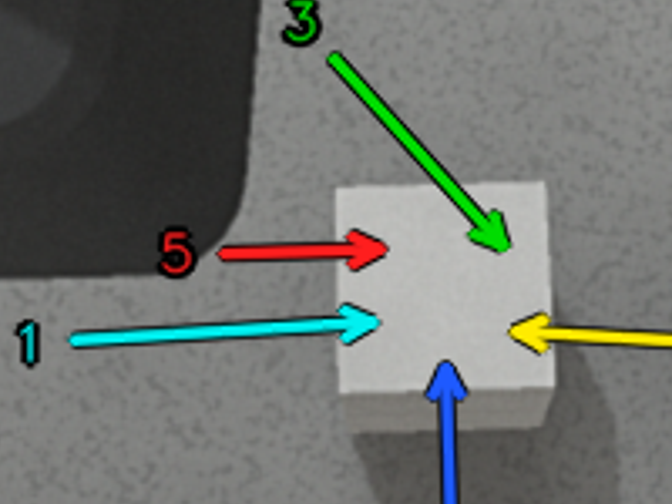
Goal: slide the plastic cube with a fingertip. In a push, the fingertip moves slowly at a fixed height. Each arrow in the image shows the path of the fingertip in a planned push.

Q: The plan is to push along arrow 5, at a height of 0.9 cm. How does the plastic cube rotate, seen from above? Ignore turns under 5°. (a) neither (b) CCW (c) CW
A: c
